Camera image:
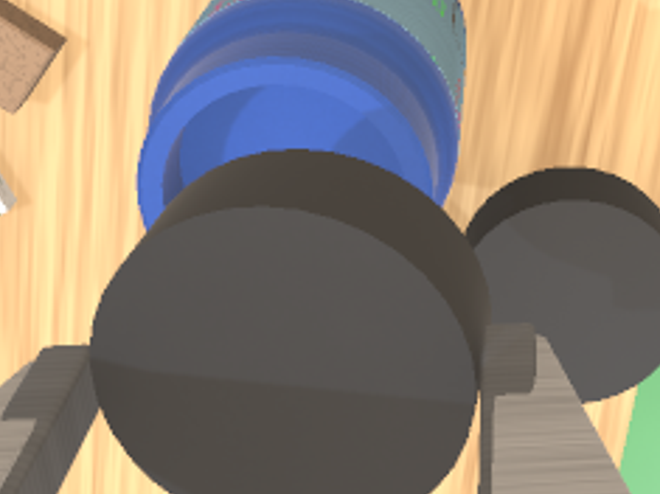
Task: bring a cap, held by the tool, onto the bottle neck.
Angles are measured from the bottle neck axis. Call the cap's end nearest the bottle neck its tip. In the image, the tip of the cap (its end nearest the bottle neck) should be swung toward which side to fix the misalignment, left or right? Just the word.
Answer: left

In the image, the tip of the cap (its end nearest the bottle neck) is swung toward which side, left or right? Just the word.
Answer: right

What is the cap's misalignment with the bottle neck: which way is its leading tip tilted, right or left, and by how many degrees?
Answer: Right, 6 degrees

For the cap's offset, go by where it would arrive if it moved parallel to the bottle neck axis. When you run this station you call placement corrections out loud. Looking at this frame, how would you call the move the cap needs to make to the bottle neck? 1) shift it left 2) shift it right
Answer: 1

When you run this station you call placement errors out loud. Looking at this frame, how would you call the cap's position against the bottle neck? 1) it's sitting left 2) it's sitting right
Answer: 2

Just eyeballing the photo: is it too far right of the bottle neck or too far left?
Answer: It's too far right.

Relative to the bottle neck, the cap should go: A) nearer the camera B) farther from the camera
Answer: A

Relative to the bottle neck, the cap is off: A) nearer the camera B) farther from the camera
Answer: B

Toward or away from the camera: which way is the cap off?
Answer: Away from the camera

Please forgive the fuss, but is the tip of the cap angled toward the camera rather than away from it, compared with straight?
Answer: Yes
